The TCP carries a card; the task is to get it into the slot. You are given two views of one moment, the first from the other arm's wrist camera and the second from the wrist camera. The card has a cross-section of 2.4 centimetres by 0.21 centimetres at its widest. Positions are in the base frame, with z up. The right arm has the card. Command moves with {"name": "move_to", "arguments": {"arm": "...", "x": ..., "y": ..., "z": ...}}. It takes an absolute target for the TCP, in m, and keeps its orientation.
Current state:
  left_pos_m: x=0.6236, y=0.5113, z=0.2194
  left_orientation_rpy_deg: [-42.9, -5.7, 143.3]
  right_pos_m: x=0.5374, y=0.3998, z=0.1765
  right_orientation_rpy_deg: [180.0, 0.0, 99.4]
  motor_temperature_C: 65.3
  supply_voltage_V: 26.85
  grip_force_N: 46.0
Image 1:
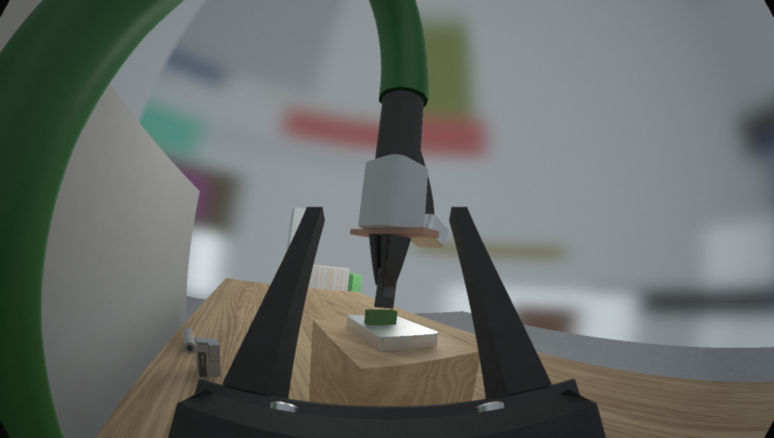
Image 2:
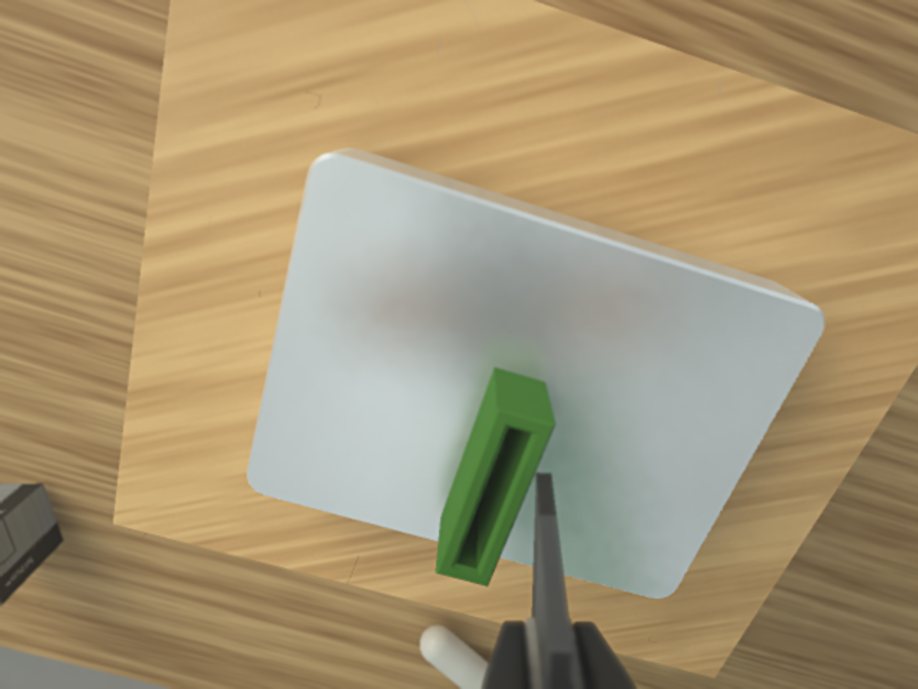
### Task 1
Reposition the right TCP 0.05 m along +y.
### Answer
{"name": "move_to", "arguments": {"arm": "right", "x": 0.5374, "y": 0.4498, "z": 0.1765}}
